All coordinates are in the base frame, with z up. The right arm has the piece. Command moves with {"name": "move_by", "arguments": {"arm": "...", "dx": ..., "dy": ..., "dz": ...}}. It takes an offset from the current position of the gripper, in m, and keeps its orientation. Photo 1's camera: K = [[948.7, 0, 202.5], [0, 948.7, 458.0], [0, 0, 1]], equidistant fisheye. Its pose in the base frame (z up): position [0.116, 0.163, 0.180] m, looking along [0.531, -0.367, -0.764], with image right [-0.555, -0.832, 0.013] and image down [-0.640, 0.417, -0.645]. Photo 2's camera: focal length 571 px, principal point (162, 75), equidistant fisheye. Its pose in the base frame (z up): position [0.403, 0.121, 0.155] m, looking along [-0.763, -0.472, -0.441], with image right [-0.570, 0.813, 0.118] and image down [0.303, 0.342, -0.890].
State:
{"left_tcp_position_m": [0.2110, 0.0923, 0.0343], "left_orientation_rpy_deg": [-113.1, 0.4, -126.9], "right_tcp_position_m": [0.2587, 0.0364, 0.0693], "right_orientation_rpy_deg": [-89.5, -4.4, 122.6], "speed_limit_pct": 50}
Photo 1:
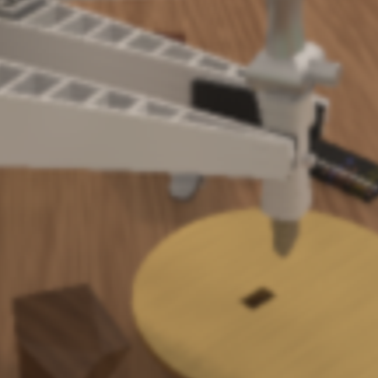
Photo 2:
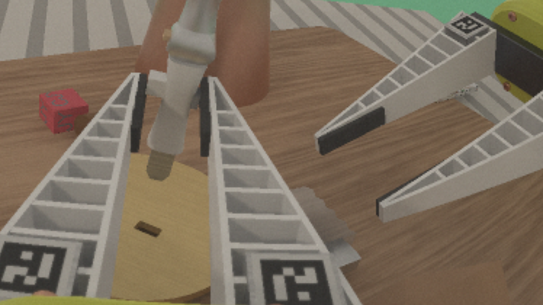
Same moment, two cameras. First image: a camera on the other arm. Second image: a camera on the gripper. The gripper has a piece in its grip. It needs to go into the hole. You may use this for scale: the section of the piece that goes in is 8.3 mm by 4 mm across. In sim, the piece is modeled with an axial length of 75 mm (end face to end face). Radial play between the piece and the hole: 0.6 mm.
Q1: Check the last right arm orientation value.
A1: [-89.5, -4.4, 122.6]

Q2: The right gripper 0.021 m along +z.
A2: {"name": "move_by", "arguments": {"arm": "right", "dx": 0.0000, "dy": 0.0000, "dz": 0.0210}}
